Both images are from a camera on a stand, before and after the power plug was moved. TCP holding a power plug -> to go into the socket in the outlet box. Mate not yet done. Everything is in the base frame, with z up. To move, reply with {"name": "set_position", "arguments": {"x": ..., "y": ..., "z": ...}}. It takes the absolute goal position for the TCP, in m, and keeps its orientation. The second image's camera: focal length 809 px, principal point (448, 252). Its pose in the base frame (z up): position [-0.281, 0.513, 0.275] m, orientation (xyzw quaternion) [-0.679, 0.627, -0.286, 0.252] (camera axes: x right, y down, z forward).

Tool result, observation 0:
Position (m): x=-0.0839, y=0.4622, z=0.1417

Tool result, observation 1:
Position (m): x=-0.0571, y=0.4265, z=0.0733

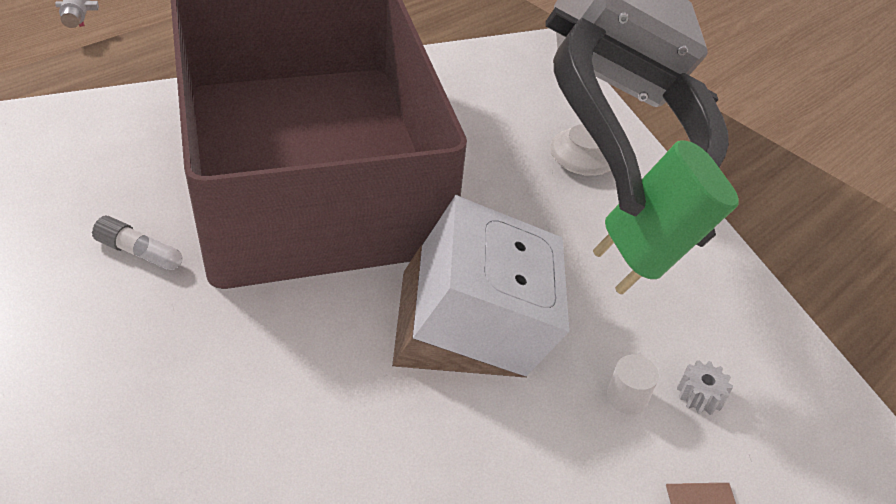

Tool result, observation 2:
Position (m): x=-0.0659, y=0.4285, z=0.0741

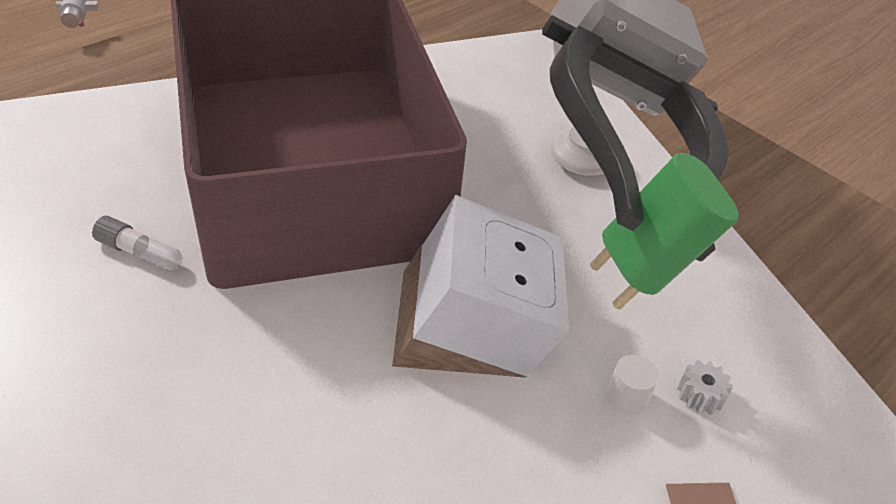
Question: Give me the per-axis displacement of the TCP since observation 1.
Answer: x=-0.0088, y=0.0020, z=0.0008
